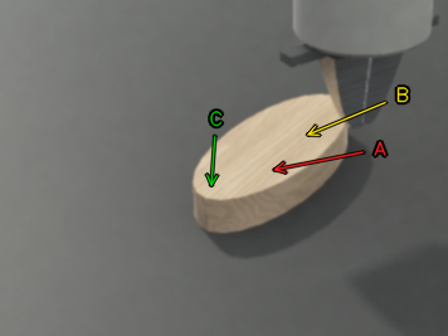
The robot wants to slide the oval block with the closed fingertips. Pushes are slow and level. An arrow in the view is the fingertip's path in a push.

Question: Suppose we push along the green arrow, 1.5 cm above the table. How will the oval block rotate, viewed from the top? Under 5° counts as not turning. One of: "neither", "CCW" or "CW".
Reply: CCW
